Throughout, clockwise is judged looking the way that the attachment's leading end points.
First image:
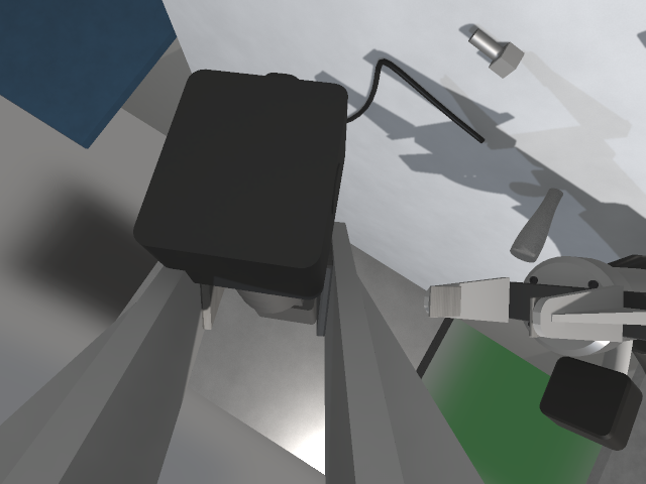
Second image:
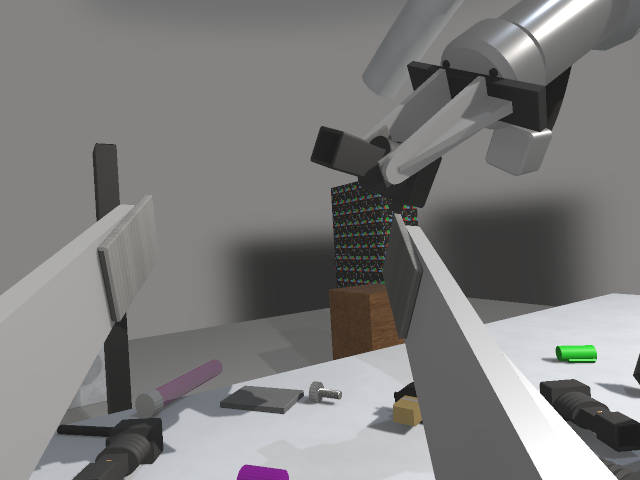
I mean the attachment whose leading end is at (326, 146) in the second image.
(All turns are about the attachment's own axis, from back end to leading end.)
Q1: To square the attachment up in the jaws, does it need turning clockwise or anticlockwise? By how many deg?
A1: Anticlockwise, 6 degrees
